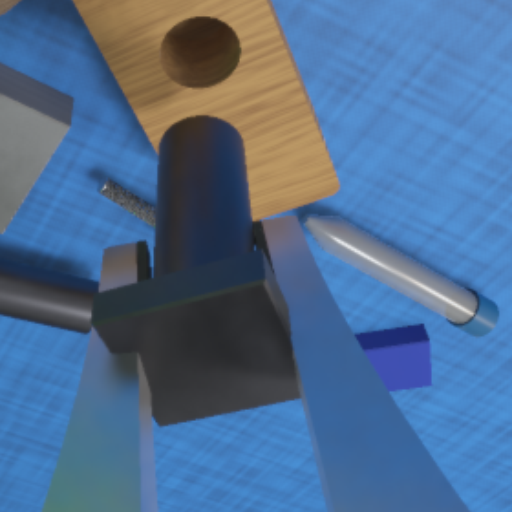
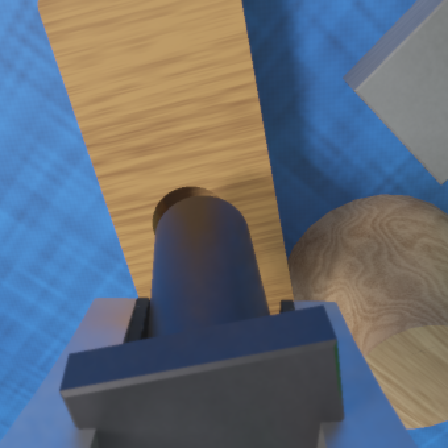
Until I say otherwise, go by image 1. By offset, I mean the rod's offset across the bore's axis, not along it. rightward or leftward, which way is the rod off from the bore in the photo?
leftward

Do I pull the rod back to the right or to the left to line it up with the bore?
right

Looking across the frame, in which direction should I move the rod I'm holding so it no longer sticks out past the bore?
To the right.

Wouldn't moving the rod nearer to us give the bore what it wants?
Yes

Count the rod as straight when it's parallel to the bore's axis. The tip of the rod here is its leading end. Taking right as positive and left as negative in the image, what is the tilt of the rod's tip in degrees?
3°

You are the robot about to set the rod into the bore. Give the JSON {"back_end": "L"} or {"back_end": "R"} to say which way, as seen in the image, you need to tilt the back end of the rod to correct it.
{"back_end": "R"}
